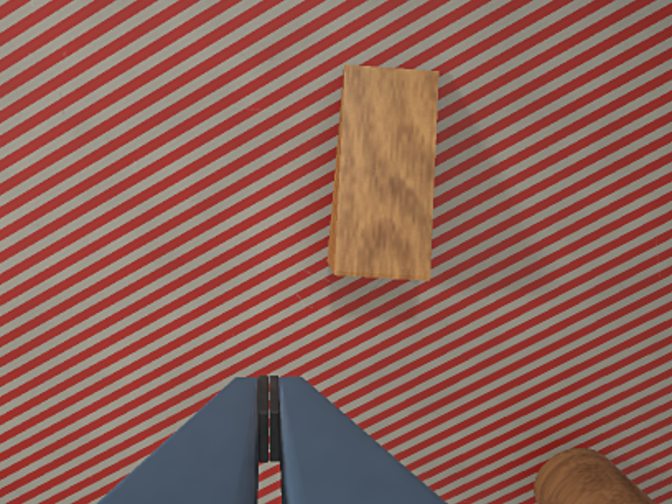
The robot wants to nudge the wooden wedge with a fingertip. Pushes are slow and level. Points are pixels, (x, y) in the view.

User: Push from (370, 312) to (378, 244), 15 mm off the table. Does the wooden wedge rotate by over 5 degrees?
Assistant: No.
